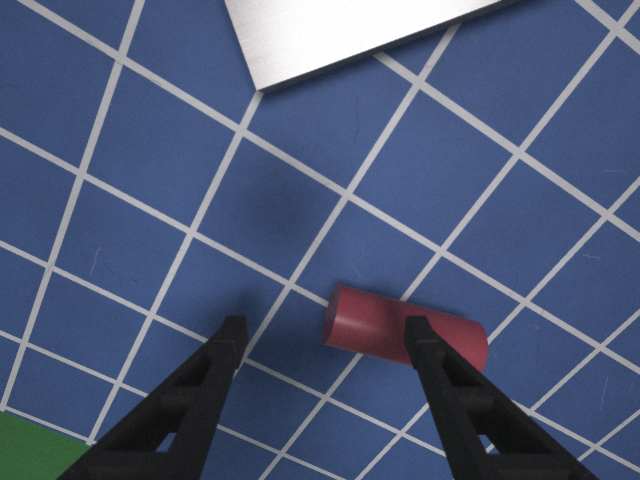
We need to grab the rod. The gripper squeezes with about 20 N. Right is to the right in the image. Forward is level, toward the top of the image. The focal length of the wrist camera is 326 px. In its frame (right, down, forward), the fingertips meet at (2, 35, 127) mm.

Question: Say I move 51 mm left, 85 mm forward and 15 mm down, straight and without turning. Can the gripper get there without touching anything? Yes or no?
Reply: Yes
